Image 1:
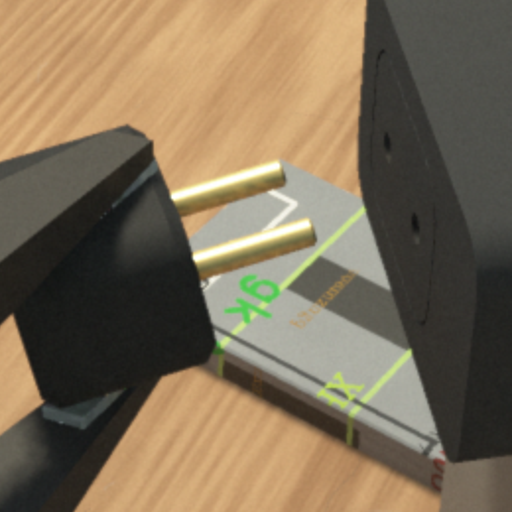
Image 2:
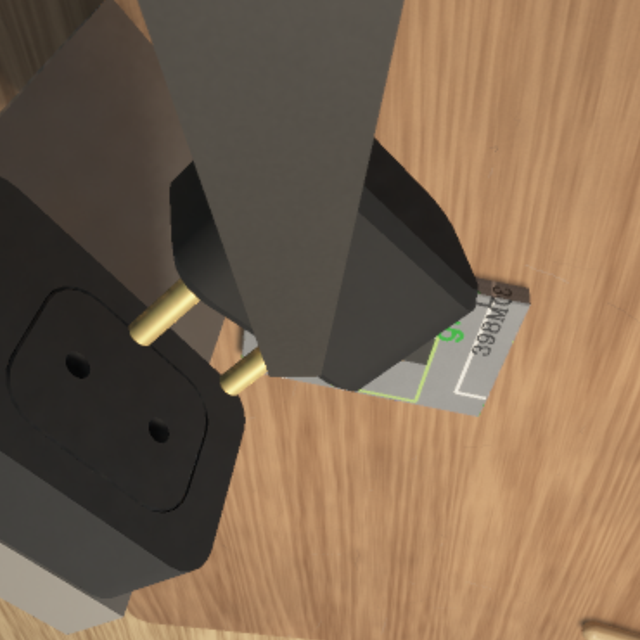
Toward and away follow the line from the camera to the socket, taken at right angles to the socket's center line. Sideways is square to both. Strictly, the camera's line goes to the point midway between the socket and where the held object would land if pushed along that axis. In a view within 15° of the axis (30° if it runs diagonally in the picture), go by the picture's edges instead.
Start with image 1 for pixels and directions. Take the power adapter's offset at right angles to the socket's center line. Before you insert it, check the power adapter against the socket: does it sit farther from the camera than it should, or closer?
Farther
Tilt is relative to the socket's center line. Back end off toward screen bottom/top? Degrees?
Toward screen bottom, 10.8°
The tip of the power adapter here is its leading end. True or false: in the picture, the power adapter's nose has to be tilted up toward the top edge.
False
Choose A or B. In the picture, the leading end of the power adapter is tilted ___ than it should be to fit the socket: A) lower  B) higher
B
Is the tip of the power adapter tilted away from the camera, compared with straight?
No
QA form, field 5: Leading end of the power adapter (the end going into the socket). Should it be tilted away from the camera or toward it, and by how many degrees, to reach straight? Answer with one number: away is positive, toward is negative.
3.0°
